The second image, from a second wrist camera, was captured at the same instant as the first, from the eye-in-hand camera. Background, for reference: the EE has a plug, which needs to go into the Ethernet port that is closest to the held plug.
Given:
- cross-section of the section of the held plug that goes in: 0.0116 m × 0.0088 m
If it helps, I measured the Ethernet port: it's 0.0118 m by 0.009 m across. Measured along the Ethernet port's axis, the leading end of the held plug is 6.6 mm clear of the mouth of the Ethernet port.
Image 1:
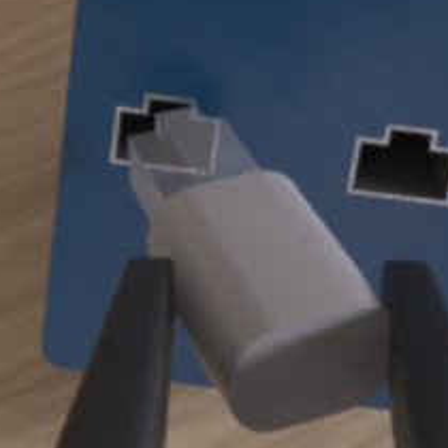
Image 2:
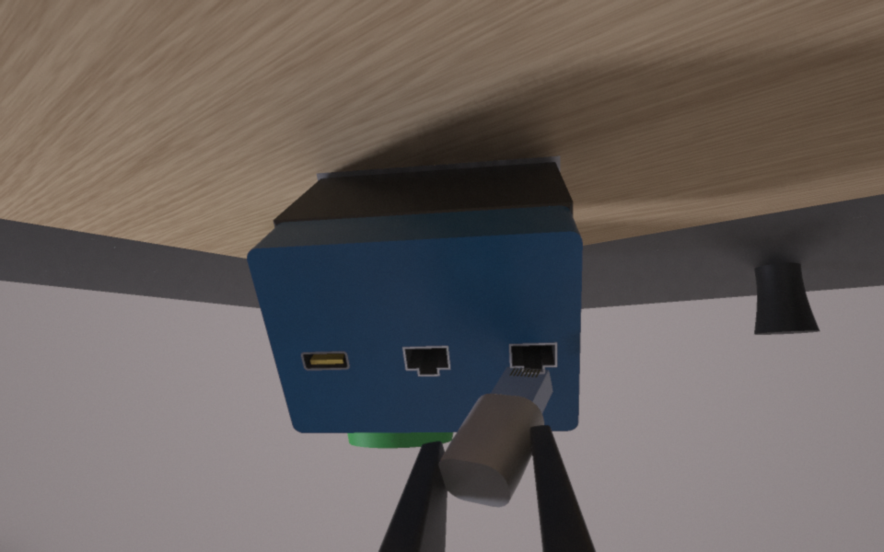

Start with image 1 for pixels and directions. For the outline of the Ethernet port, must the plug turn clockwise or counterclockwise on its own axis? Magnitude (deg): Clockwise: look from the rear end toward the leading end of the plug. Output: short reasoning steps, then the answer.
Across its leading end, its midline runs from (129, 160) to (222, 140)
Matched to the Ethernet port, that would run from (129, 153) to (222, 146)
So it's rolled about 9° counterclockwise
Answer: 9 degrees clockwise
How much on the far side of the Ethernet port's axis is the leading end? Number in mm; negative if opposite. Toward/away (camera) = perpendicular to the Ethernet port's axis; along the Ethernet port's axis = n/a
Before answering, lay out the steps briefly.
Image 1: leading end at (176, 150), Ethernet port at (165, 141)
Image 2: leading end at (529, 378), Ethernet port at (533, 355)
Let g be the gap along the axis, d the offset away from image 1's camera, and s the offset to the right in image 1
s ≈ 1.4 mm
In image 1 it looks 0.9 mm out along the axis: 0.5 g + 0.87 d - 0.01 s = 0.9
In image 2 it looks 5.9 mm out along the axis: 0.56 g - 0.83 d - 0.03 s = 5.9
Solving: g = 6.6 mm, d = -2.7 mm
Answer: -2.7
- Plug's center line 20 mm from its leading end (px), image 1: (240, 251)
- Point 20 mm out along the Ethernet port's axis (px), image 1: (156, 235)
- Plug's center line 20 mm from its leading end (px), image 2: (503, 427)
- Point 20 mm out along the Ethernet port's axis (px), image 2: (538, 402)
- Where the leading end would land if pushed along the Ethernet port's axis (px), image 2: (528, 364)
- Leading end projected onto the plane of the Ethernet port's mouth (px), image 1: (178, 122)
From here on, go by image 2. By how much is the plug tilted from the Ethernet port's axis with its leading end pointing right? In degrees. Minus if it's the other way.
+21
